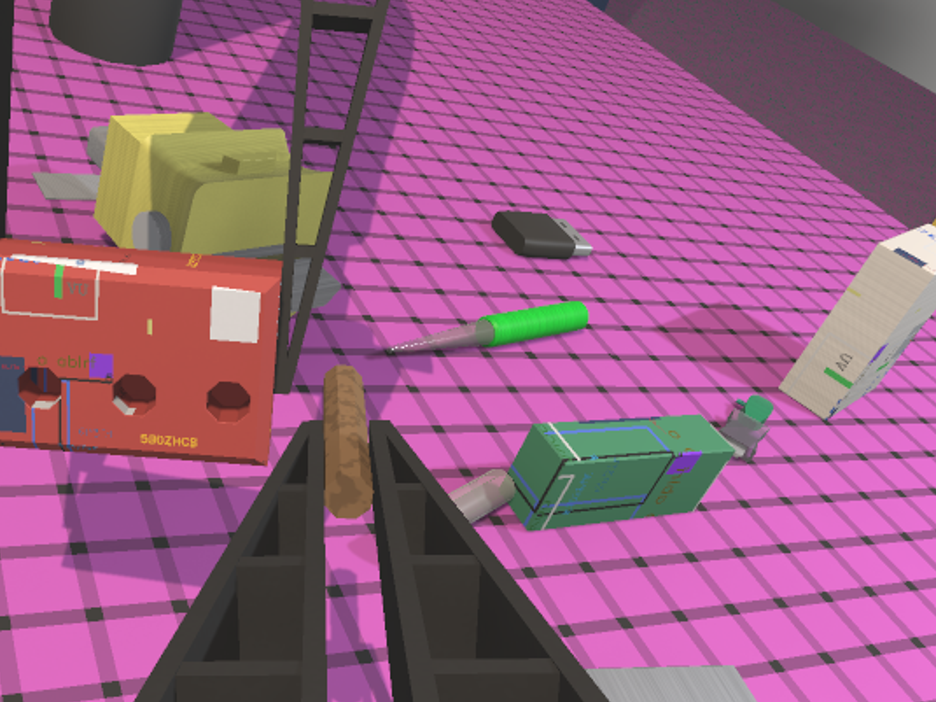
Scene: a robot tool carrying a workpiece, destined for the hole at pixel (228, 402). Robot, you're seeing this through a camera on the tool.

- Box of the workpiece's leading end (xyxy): [323, 364, 361, 400]
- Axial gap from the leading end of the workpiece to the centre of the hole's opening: 1.1 mm
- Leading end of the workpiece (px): (342, 382)
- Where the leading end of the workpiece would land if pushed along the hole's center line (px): (342, 380)
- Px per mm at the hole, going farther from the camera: 5.2

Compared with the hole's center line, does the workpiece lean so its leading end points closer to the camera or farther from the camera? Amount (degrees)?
Closer, 3°

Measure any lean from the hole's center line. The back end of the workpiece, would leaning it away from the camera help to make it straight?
No

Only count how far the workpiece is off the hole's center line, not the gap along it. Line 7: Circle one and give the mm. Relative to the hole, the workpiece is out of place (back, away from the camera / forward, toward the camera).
Forward, toward the camera, 6.2 mm

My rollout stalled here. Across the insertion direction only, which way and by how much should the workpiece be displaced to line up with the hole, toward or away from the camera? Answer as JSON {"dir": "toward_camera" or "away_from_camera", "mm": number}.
{"dir": "away_from_camera", "mm": 6.2}
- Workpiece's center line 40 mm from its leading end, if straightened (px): (349, 476)
